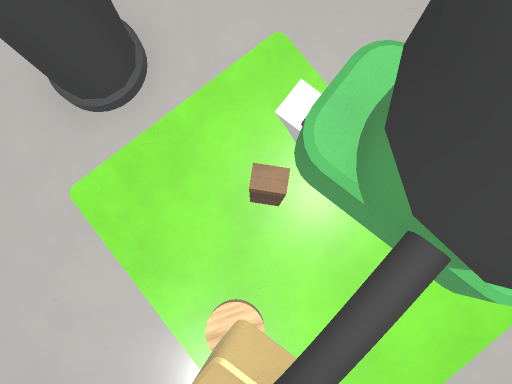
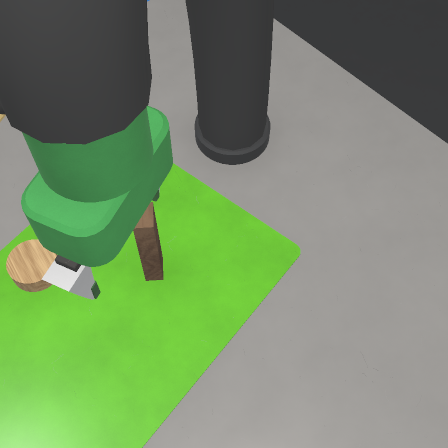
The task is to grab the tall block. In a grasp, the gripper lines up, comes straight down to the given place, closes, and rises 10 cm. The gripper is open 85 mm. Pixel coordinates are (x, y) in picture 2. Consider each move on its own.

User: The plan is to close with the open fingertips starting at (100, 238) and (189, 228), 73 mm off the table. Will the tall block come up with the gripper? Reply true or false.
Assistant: true

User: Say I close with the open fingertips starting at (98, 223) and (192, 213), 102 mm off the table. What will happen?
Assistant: It's held firmly, and lifts cleanly.

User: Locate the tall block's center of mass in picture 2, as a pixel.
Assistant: (149, 244)

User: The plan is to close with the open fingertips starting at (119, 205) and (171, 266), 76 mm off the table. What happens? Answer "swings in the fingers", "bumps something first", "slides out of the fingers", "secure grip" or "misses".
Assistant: secure grip

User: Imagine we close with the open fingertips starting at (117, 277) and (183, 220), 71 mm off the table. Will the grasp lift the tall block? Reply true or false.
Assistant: false

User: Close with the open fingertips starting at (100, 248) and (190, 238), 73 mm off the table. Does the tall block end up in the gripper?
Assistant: Yes

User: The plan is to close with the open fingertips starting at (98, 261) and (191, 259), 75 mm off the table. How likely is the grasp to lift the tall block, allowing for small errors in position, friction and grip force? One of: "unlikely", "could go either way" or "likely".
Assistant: unlikely

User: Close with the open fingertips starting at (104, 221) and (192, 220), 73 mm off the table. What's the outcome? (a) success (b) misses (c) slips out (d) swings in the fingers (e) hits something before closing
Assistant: a

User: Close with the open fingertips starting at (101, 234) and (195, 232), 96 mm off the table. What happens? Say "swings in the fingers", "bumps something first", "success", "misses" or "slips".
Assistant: success
